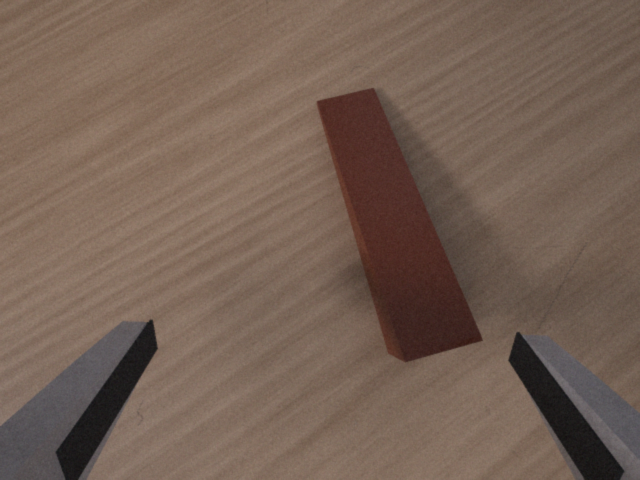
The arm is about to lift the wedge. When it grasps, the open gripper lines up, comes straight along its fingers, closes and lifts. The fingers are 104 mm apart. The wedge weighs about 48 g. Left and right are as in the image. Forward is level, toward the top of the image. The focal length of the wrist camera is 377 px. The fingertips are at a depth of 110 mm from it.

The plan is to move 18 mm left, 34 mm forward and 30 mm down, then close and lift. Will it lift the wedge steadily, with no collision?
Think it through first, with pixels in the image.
Open fingertips: (150, 239) and (418, 248)
Their height above the table: 16 mm
Way in: a finger hits the wedge at (426, 277).
Answer: No.

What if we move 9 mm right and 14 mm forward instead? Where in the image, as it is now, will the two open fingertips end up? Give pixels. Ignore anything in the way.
(189, 285) and (536, 297)

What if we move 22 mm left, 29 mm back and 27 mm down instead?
(115, 416) and (416, 426)

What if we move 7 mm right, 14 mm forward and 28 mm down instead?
(208, 290) and (488, 300)

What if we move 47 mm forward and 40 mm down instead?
(205, 213) and (452, 221)

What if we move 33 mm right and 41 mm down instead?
(282, 328) and (542, 337)

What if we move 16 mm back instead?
(150, 391) and (517, 403)

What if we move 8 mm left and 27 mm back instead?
(119, 433) and (494, 445)
